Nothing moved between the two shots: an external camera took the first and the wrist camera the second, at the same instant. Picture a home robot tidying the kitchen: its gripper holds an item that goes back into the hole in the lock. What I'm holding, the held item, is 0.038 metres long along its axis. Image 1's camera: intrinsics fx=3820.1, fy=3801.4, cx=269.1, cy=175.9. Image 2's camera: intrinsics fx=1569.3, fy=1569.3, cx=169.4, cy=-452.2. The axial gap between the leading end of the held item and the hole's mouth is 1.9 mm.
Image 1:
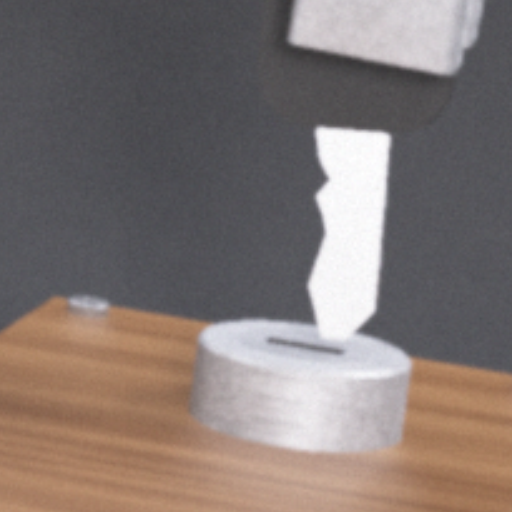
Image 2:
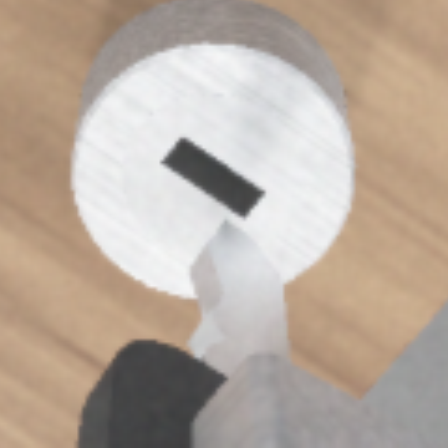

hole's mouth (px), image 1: (305, 346)
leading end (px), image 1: (334, 337)
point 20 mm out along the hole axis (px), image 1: (332, 141)
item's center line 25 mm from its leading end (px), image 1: (356, 74)
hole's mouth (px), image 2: (213, 177)
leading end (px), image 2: (228, 240)
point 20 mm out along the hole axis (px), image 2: (214, 376)
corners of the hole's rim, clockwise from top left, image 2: (182, 134), (267, 191), (244, 219), (159, 162)
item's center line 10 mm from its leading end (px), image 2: (231, 320)
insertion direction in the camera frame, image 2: [0.02, -0.20, 0.98]
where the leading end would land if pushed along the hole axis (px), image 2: (228, 224)
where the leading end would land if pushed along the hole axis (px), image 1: (331, 356)

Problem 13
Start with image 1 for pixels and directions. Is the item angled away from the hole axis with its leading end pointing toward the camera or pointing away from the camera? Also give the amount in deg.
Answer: toward, 6°

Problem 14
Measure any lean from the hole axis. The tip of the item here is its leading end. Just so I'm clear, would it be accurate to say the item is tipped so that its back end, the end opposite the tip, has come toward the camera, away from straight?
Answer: No

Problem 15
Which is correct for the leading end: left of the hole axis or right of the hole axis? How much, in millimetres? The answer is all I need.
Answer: right, 2.6 mm

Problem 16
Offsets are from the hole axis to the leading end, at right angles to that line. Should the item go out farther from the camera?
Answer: Yes

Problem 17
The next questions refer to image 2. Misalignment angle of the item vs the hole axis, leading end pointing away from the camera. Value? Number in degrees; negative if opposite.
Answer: 7

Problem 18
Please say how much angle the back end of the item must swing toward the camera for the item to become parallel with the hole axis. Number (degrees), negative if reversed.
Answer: -7
